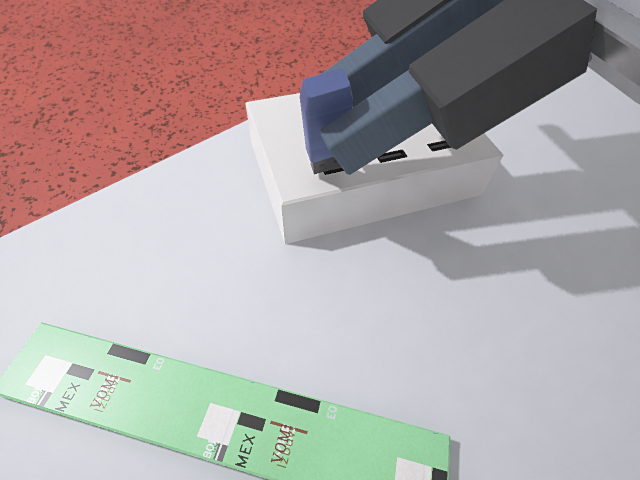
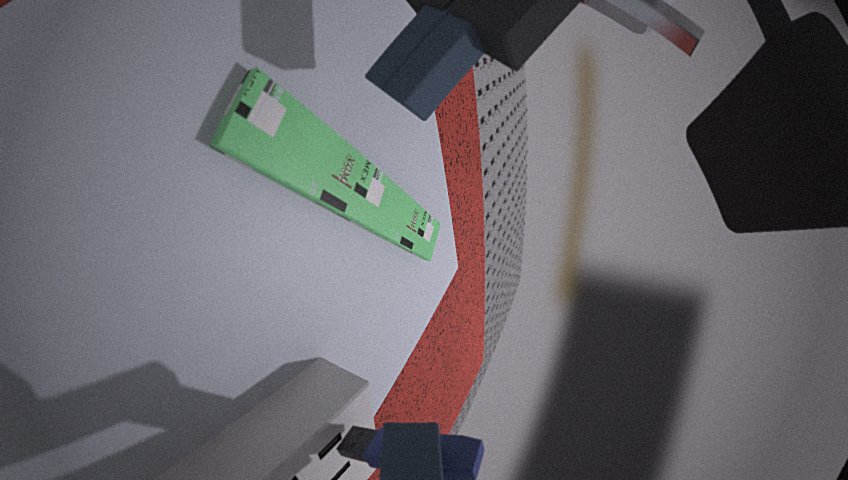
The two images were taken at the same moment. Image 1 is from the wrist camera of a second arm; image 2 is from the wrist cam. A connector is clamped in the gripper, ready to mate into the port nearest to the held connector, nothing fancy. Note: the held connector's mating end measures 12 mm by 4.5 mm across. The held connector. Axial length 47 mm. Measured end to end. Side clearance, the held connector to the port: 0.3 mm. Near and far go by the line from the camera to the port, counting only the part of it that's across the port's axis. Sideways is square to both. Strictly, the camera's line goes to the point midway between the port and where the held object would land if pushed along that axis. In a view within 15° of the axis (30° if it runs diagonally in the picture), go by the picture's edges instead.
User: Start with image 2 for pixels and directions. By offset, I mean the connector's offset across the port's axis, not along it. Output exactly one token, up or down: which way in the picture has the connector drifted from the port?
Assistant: up

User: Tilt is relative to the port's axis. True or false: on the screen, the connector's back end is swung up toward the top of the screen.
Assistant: True
